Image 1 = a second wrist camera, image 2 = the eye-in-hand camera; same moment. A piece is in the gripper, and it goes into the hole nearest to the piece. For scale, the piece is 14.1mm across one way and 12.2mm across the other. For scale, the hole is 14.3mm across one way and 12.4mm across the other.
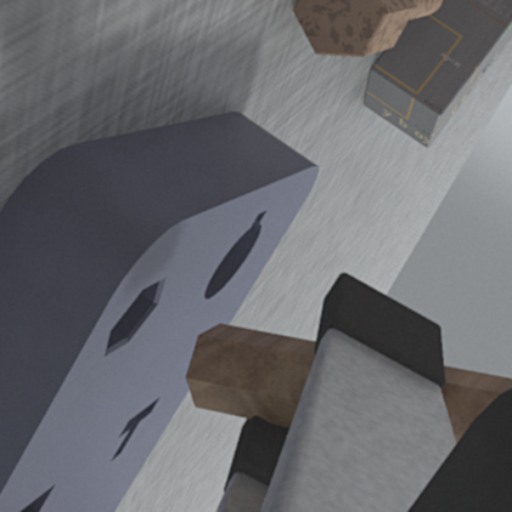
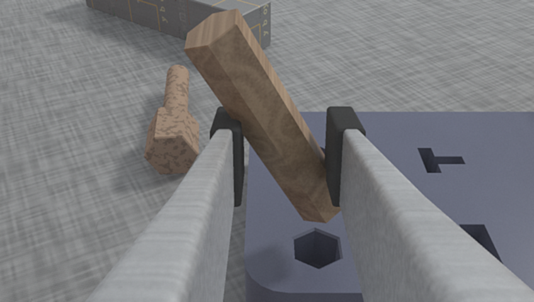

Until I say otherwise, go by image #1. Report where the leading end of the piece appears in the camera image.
(206, 364)
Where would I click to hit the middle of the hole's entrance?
(135, 316)
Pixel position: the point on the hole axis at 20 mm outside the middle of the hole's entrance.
(236, 389)
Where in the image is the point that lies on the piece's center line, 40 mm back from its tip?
(443, 412)
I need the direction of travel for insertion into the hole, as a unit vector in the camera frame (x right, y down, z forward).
[-0.82, -0.56, 0.09]
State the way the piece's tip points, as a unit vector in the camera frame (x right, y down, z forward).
[-0.95, -0.14, 0.28]
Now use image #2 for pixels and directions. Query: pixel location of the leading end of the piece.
(324, 204)
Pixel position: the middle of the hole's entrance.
(316, 247)
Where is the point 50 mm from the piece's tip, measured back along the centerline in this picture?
(230, 58)
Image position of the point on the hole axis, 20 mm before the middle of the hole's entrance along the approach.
(321, 192)
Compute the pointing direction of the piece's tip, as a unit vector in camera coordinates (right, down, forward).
[0.46, 0.67, 0.58]
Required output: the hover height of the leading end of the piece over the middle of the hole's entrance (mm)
13.2 mm
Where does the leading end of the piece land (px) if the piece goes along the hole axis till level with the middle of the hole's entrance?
(320, 238)
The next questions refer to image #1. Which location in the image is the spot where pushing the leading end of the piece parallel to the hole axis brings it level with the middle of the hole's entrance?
(141, 317)
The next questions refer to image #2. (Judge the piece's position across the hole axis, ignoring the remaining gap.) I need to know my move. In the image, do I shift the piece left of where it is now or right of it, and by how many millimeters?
Left of it, 1.0 mm
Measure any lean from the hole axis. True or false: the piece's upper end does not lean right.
true
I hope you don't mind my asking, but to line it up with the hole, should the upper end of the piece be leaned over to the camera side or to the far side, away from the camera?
Far side
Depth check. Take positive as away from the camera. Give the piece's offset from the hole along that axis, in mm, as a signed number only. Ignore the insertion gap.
+3.5
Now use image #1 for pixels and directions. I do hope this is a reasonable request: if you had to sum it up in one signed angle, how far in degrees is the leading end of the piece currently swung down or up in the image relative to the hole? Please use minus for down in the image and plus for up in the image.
-21°
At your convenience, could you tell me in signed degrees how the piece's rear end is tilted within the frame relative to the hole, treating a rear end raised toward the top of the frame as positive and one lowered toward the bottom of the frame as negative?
+21°
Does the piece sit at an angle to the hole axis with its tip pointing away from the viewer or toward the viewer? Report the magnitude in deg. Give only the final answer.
away, 18°
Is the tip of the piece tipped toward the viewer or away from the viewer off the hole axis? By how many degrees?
away, 18°
